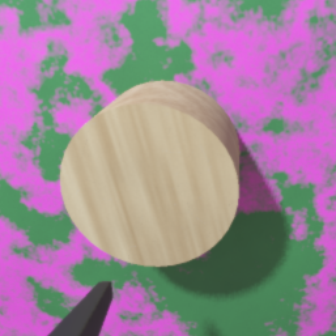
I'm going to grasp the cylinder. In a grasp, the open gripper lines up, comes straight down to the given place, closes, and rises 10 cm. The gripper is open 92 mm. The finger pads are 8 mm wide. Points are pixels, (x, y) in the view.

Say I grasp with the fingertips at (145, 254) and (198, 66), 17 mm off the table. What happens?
It's held firmly, and lifts cleanly.
